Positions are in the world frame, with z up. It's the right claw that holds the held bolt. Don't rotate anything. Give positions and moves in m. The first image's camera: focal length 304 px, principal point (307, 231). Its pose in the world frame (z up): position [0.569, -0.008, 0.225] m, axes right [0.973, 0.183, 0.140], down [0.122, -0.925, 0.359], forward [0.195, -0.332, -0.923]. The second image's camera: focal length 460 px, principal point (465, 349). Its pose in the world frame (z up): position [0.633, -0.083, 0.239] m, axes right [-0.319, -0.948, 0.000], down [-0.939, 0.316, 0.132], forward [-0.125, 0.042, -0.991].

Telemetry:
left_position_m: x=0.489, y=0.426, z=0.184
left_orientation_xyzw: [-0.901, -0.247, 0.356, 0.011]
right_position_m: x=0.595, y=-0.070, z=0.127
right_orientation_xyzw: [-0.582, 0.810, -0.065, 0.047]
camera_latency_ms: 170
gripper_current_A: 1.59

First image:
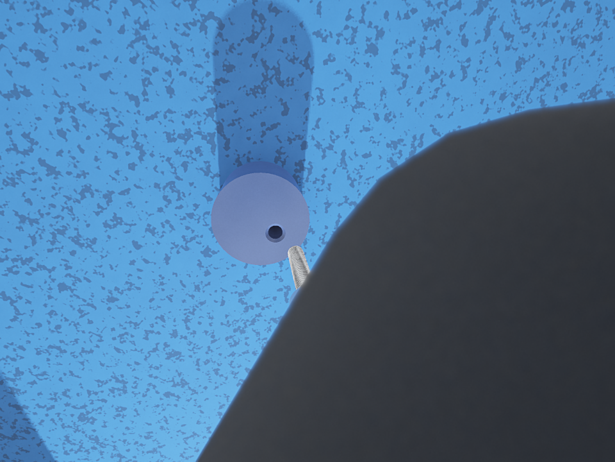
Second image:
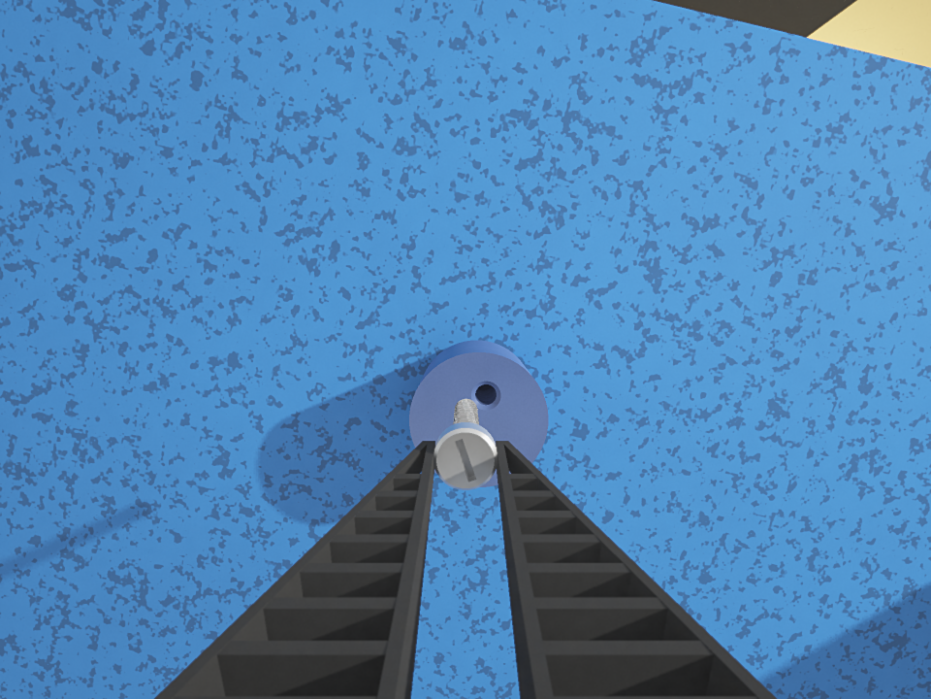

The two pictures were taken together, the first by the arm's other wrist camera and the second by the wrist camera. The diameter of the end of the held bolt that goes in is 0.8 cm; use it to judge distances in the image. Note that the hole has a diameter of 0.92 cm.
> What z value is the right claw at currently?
0.127 m
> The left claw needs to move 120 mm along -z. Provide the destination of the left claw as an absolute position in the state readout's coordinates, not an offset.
x=0.489, y=0.426, z=0.064
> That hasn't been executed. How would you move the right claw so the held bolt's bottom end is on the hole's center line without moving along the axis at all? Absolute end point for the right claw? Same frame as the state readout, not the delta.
x=0.588, y=-0.077, z=0.127
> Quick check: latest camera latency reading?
170 ms
